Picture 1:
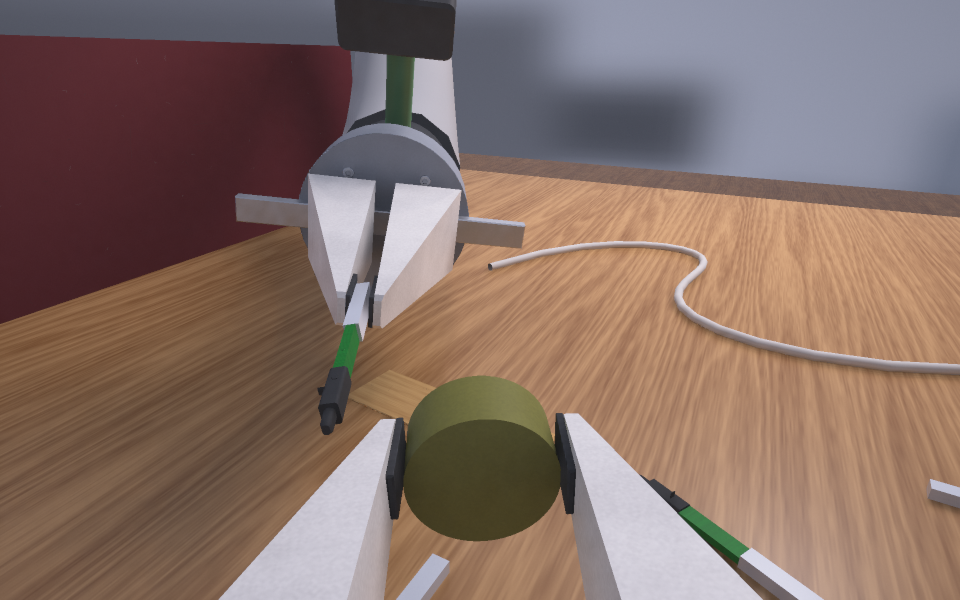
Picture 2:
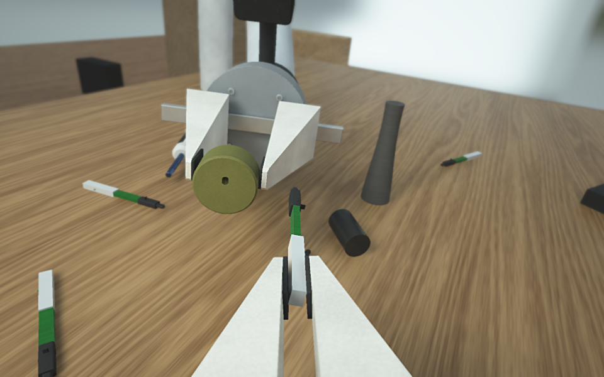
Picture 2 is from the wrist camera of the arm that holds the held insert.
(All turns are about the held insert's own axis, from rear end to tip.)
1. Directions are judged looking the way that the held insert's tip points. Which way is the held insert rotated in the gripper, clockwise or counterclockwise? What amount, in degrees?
clockwise, 14°
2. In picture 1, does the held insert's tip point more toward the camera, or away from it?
toward
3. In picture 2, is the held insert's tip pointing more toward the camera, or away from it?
away
